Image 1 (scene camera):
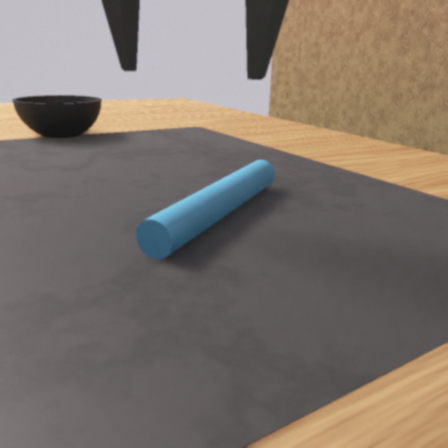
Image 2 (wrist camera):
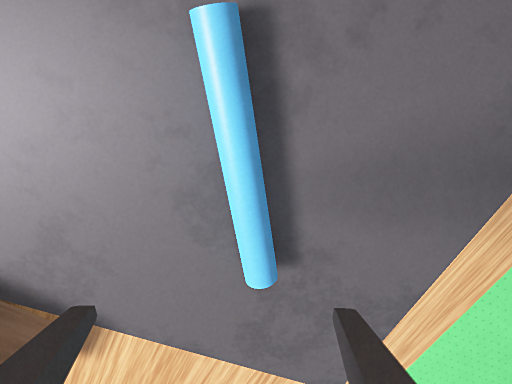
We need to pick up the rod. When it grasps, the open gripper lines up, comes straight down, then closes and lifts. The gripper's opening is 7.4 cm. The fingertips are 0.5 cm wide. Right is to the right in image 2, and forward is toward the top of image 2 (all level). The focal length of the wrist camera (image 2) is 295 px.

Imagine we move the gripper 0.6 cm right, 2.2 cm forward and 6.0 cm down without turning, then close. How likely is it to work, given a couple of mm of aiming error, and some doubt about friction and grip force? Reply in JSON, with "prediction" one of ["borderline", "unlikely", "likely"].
{"prediction": "unlikely"}

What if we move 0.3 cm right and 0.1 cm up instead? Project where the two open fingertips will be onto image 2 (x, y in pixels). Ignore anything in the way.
(105, 312) and (344, 314)

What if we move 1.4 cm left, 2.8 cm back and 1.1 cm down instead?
(89, 342) and (281, 344)

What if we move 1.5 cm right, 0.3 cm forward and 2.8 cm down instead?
(166, 249) and (353, 252)

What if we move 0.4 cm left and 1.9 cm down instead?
(110, 270) and (311, 273)

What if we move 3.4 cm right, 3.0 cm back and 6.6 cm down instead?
(227, 257) and (358, 259)
